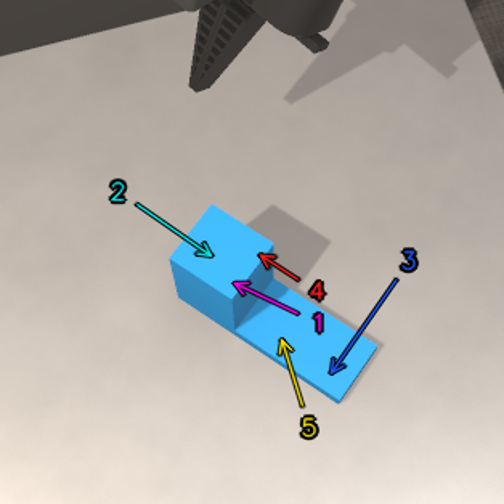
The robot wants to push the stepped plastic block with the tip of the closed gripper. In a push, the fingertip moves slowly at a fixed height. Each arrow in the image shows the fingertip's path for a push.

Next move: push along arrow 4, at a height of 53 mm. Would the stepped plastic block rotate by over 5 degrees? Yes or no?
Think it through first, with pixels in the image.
The push goes from [298, 279] to [260, 255].
In the image, it goes mostly left.
The center of mass is at [241, 286]. Projected to the push's height, it's at [240, 273].
The push's line passes above the center of mass.
Pushing left, above the center of mass, turns it counterclockwise.
Answer: Yes
